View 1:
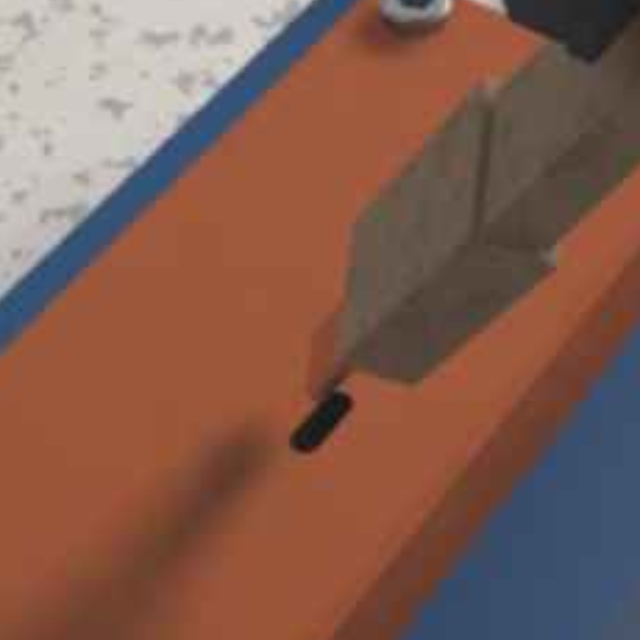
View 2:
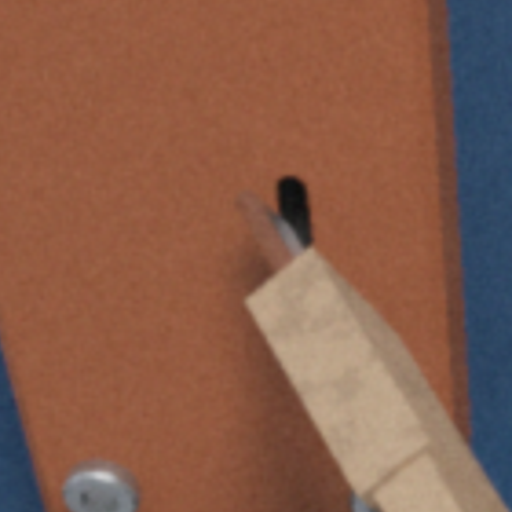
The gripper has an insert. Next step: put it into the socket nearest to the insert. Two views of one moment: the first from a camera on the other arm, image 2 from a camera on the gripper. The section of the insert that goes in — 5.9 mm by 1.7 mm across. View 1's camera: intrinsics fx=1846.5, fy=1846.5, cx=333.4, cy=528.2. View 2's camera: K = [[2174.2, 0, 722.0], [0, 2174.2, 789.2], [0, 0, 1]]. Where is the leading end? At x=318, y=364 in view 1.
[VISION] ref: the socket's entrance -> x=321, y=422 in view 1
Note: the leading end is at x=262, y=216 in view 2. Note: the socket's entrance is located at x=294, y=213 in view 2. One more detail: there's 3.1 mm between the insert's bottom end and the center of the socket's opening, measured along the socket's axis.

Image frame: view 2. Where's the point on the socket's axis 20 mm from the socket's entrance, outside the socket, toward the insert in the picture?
x=259, y=403
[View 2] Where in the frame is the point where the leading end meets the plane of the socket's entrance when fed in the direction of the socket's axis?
x=268, y=188
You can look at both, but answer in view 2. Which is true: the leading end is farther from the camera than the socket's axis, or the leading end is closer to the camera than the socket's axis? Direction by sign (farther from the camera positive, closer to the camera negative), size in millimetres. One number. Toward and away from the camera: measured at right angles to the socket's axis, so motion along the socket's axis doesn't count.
-1.5
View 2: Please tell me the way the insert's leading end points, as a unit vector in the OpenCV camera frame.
[-0.46, -0.73, 0.51]
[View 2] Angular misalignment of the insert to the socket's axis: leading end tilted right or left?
Left
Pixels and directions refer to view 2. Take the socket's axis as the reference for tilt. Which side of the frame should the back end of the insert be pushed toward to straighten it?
Left
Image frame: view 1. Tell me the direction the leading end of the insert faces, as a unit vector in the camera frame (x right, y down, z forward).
[-0.38, 0.28, 0.88]
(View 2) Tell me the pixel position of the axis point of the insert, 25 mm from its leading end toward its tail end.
x=403, y=451
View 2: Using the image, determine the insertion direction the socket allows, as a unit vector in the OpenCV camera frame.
[-0.01, -0.78, 0.62]
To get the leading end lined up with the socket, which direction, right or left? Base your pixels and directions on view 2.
Right
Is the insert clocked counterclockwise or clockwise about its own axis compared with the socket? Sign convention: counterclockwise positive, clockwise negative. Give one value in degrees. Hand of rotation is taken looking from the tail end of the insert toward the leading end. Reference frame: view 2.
30
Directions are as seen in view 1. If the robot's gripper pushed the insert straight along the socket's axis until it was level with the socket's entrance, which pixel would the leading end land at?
x=318, y=393
